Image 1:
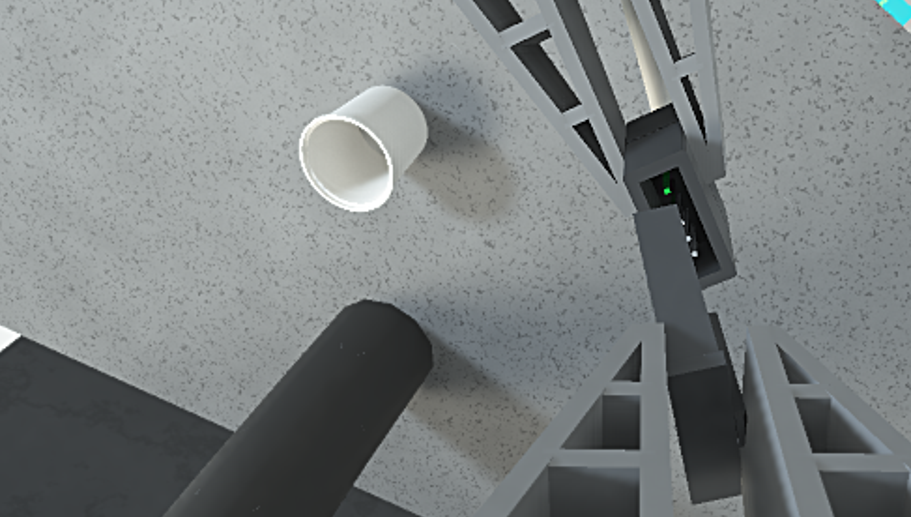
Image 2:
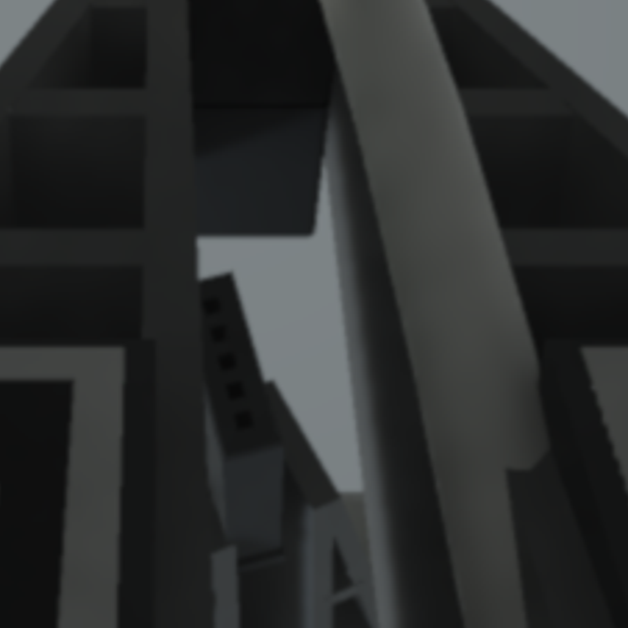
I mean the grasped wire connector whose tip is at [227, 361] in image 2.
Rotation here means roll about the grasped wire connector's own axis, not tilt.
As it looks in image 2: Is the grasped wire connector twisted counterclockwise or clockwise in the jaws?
clockwise
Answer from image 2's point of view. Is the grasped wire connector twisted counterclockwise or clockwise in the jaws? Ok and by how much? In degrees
11° clockwise
